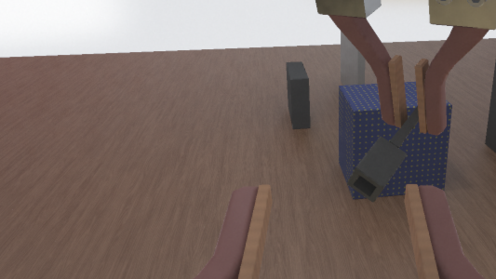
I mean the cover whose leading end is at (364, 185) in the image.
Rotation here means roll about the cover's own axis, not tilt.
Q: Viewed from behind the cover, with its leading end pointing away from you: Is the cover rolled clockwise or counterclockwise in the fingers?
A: Counterclockwise
